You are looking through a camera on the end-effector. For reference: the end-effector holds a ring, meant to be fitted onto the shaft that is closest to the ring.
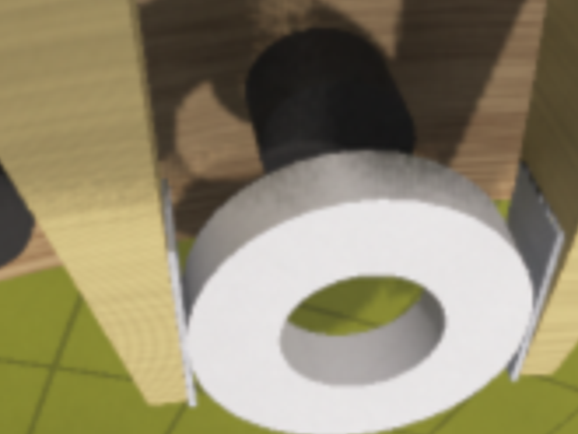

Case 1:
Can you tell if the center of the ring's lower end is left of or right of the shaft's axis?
Left

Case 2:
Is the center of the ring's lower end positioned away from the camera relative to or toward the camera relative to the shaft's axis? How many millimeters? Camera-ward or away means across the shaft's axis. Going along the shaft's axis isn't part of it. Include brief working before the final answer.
Leading end at (349, 282), shaft at (338, 146)
Gap along the axis ≈ 15.6 mm
Pushed straight on, it lands at (331, 218)
Its miss has a component of 68.1 px away from the camera
Scale that way ≈ 4.81 px/mm
Offset = 68.1 / 4.81 = 14.2 mm
Answer: Away, 14.2 mm
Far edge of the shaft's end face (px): (354, 201)
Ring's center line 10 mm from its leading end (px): (362, 329)
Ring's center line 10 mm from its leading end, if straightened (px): (362, 329)
